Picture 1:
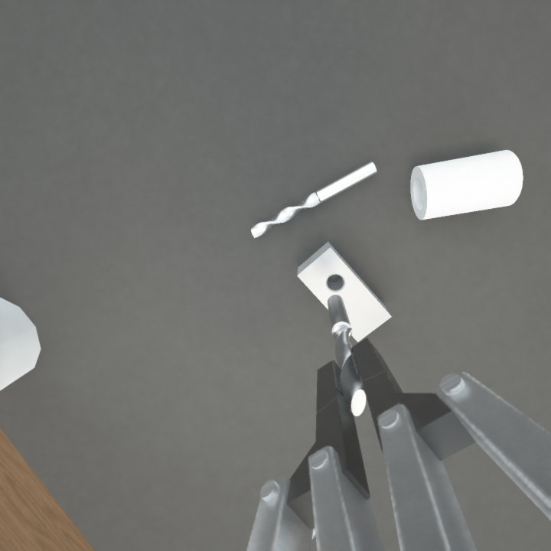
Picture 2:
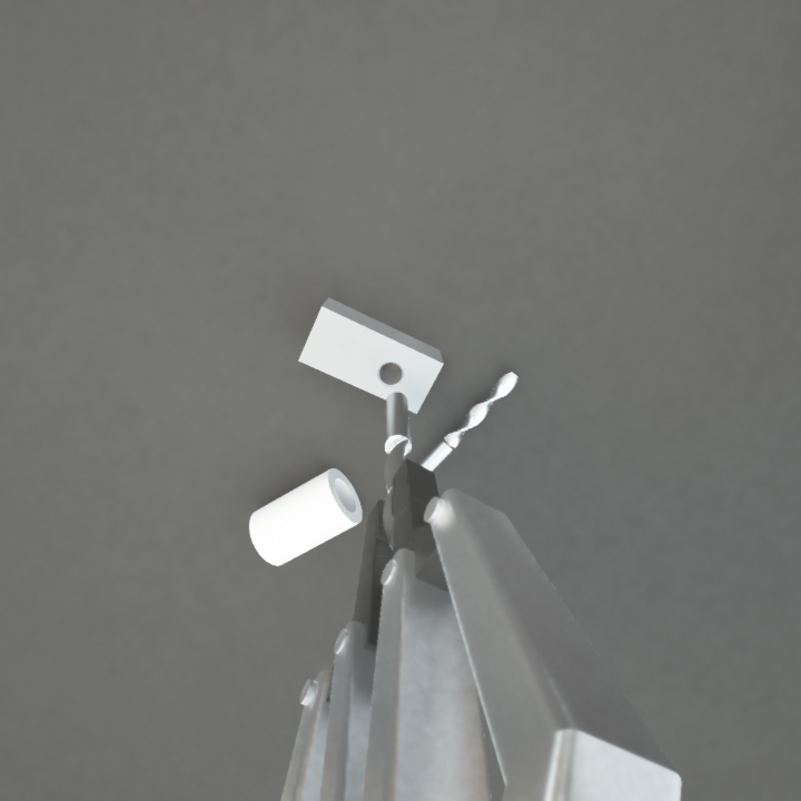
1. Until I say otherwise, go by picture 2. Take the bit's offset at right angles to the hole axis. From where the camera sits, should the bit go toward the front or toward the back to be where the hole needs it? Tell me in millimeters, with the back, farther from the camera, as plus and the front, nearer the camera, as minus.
+1.2 mm
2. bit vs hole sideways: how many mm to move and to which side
2.8 mm, left
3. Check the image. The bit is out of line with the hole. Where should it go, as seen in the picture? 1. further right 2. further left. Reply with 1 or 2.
2
